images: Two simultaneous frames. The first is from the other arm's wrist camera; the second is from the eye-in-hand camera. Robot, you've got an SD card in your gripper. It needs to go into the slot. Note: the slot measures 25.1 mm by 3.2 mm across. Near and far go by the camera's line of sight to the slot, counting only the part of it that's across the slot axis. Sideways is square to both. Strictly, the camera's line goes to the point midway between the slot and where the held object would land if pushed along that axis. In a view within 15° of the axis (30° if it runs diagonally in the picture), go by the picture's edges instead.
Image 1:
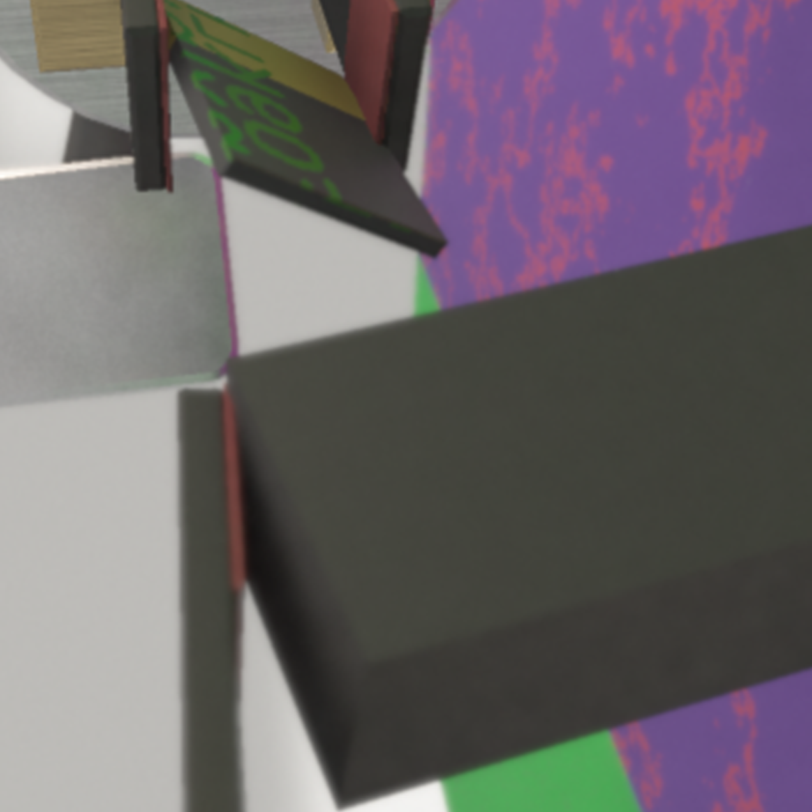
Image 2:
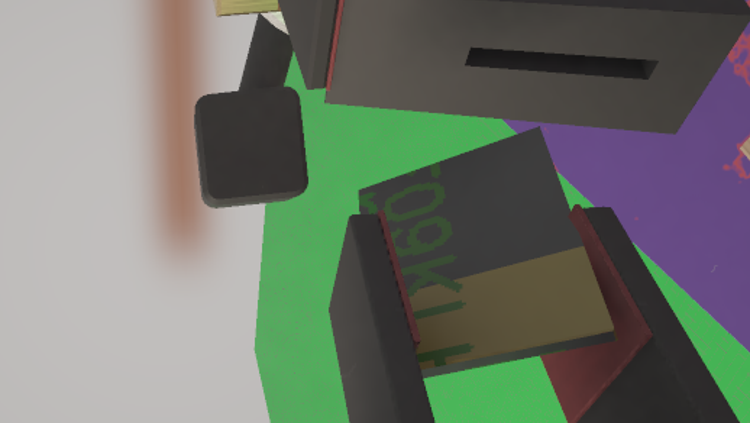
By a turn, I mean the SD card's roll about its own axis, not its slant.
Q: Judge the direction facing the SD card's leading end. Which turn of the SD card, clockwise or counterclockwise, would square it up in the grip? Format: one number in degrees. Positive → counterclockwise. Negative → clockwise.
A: 32

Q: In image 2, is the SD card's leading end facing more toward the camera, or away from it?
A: Away
